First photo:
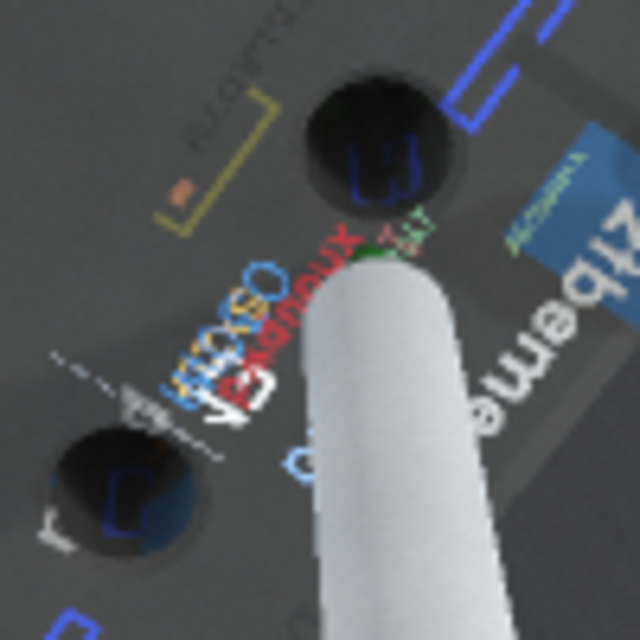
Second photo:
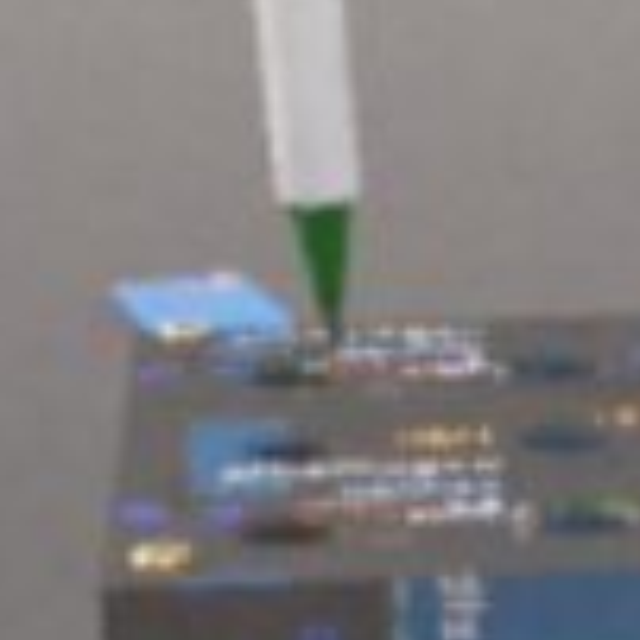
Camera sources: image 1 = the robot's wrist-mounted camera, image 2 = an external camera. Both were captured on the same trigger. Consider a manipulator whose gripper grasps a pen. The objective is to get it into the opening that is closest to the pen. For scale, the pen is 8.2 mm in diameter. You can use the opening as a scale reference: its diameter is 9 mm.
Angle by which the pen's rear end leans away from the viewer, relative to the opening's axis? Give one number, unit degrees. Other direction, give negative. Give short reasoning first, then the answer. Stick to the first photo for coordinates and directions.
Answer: Leading end at (366, 247)
50 mm back along its center line: (407, 554)
If it were straight, that would be at (394, 608)
The difference has a component of 52.1 px toward the viewer
At about 19.6 px/mm, that's 52.1 / 19.6 = 2.7 mm
Its rear end leans asin(2.7 / 50) = 3° that way, so its leading end points away from the viewer
So: -3
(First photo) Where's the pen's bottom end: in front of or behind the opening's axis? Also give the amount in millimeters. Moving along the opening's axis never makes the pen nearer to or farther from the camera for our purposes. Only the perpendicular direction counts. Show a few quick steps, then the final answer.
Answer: The first photo: leading end at (366, 247), opening at (377, 154)
The second photo: leading end at (335, 348), opening at (290, 374)
Let g be the gap along the axis, d the offset away from the first photo's camera, and s the offset to the right in the first photo
s ≈ -1.1 mm
In the first photo it looks 5.4 mm out along the axis: 0.31 g + 0.95 d + 0.01 s = 5.4
In the second photo it looks 2.4 mm out along the axis: 0.97 g + 0.16 d + 0.2 s = 2.4
Solving: g = 1.9 mm, d = 5.1 mm
So: Behind, 5.1 mm
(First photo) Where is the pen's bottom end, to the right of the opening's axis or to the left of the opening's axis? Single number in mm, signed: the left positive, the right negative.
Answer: 1.1
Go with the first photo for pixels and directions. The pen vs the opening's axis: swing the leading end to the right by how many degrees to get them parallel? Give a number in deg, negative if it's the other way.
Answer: 1
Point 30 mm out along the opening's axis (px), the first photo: (394, 335)
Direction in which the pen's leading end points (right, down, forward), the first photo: [-0.06, -0.45, 0.89]
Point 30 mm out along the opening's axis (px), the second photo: (274, 80)
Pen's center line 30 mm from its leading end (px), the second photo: (304, 58)
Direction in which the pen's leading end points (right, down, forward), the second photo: [0.05, 0.91, 0.41]
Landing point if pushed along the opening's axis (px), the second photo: (336, 366)
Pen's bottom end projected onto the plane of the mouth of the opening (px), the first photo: (365, 236)
